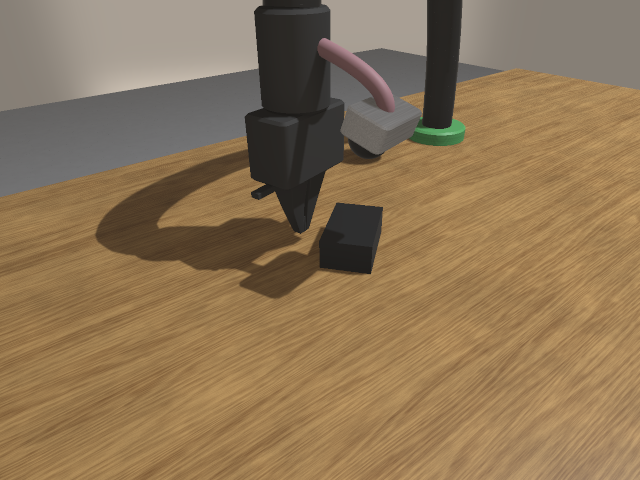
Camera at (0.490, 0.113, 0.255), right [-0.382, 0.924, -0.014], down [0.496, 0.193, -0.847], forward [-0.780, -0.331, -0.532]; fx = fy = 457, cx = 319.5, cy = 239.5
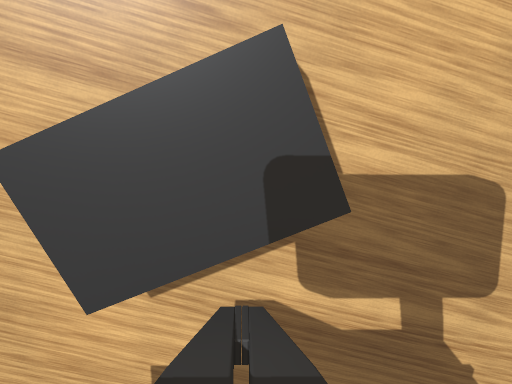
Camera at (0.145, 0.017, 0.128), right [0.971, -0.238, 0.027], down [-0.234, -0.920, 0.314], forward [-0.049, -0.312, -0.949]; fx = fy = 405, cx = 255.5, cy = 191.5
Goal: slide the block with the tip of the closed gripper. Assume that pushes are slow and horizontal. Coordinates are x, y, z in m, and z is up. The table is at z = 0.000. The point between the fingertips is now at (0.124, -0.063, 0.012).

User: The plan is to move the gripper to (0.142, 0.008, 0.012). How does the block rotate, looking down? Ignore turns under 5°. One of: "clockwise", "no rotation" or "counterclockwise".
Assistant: counterclockwise

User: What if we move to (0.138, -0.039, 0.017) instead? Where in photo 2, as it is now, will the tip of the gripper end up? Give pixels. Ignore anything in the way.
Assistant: (266, 251)
